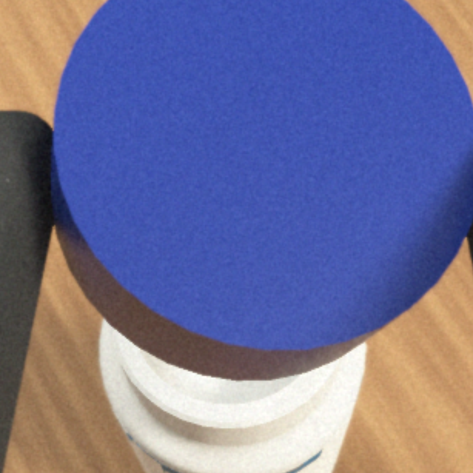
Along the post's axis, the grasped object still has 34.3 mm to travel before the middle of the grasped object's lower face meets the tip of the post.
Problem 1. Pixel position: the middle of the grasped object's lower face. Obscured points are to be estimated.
(243, 190)
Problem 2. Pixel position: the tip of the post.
(229, 305)
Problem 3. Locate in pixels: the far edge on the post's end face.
(224, 198)
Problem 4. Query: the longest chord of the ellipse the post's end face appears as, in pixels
233
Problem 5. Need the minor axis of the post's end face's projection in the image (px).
222
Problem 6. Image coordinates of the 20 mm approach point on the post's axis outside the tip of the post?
(224, 243)
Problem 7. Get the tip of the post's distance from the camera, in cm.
13.2 cm
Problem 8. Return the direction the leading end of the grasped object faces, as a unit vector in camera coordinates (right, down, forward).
[-0.18, 0.34, 0.92]
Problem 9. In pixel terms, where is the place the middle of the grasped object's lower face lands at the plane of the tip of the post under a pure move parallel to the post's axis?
(247, 309)
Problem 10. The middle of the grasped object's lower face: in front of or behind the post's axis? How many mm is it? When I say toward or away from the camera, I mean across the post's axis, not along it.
0.6 mm in front
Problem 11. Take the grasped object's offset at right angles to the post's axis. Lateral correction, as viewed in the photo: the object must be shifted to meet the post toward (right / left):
Left
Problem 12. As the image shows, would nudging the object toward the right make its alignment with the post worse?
Yes
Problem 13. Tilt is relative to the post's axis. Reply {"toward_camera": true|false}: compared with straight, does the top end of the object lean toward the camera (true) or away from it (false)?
{"toward_camera": true}
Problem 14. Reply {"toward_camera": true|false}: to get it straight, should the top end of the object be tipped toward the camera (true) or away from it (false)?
{"toward_camera": false}
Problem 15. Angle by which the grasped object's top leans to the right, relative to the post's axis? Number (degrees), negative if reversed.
10.3
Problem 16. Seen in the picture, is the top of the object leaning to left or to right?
right
